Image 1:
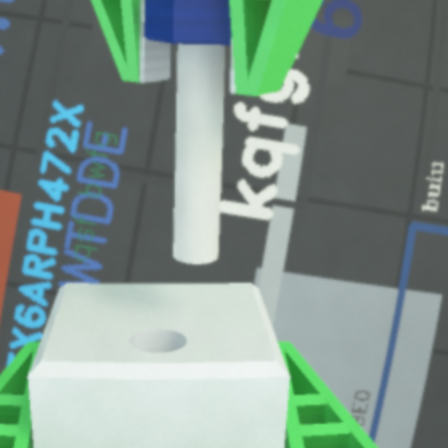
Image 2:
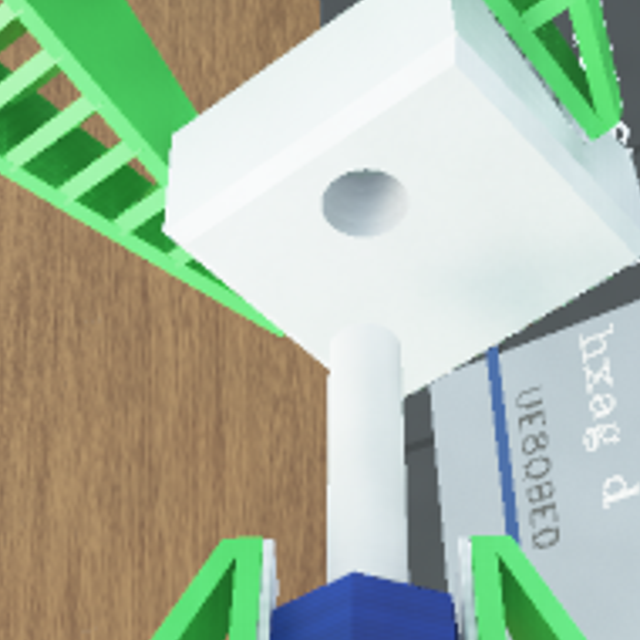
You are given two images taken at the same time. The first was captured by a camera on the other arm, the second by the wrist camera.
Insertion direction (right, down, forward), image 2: [-0.02, -0.58, 0.81]
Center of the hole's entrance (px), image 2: [365, 203]
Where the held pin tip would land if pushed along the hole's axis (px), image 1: [194, 323]
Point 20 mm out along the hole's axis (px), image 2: [376, 367]
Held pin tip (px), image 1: [195, 255]
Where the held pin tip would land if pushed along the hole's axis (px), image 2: [360, 269]
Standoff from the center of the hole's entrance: 10.3 mm

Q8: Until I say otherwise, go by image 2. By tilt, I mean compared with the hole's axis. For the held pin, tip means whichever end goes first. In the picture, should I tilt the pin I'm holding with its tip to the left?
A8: Yes

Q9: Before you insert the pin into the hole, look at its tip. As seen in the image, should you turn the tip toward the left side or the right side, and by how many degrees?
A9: The left side, 2 degrees
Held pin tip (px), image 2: [365, 349]

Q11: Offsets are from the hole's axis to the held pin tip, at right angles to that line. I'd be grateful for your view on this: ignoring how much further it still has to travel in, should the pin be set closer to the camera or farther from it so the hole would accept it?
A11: closer
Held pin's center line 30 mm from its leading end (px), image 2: [367, 634]
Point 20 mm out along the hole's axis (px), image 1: [158, 198]
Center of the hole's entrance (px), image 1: [158, 340]
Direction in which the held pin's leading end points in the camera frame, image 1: [-0.02, 0.98, 0.18]
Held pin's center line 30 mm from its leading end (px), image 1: [201, 37]

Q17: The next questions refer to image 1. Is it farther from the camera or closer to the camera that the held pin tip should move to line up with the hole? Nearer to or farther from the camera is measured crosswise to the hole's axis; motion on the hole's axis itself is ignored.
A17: Closer
